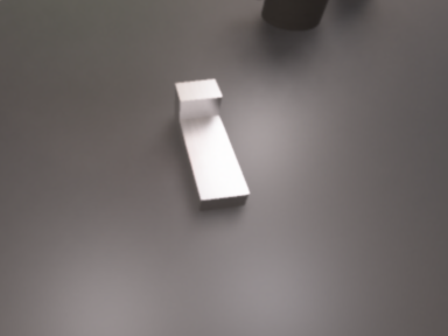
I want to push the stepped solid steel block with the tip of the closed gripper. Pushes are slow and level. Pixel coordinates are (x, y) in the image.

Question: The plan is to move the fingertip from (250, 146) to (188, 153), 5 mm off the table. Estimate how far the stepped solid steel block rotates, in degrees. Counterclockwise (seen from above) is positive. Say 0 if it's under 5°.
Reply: -39
